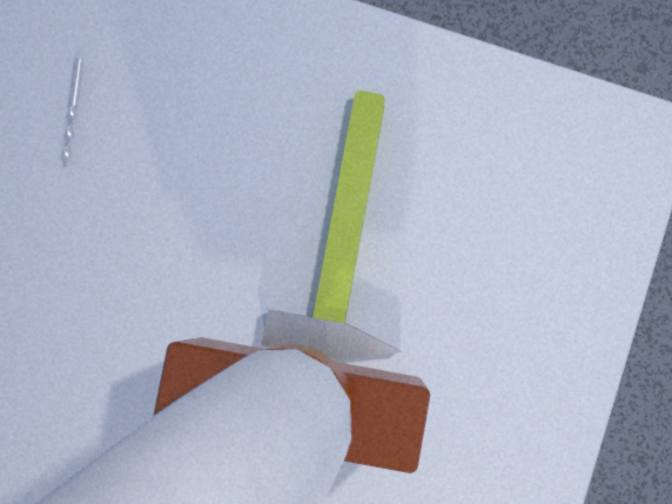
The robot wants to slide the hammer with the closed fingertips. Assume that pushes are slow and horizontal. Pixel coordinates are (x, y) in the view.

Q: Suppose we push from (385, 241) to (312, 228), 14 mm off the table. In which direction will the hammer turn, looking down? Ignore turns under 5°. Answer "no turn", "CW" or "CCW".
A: CCW
